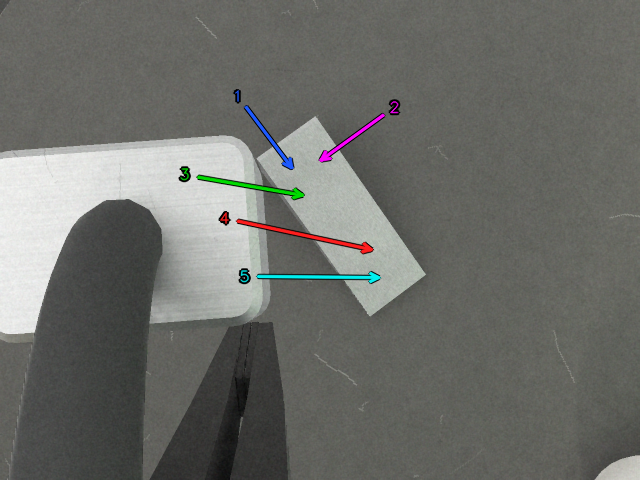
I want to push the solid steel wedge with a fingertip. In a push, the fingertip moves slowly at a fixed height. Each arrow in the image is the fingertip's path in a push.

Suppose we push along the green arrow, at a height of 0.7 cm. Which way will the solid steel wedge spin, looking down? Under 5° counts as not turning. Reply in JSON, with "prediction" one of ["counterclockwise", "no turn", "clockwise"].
{"prediction": "clockwise"}
